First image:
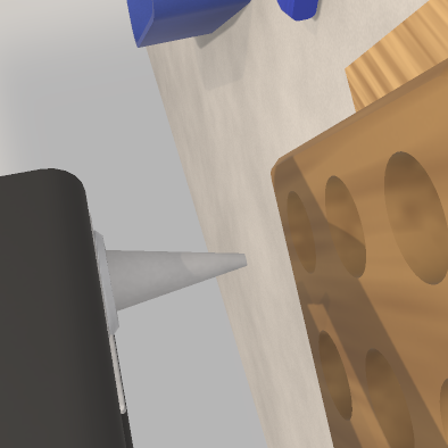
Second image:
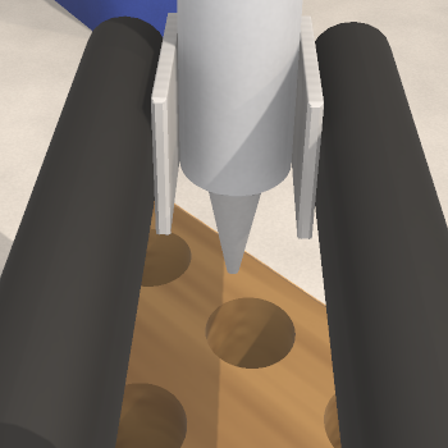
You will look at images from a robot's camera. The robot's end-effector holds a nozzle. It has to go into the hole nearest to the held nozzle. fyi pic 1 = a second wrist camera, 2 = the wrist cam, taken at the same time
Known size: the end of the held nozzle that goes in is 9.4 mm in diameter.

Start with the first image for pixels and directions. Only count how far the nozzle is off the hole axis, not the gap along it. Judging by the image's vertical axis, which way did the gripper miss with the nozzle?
Down
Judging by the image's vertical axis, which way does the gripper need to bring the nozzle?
Up
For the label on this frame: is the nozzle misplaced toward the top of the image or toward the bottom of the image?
Bottom
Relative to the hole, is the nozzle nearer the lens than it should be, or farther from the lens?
Farther
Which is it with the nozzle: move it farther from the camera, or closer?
Move it closer to the camera, 2.0 mm.
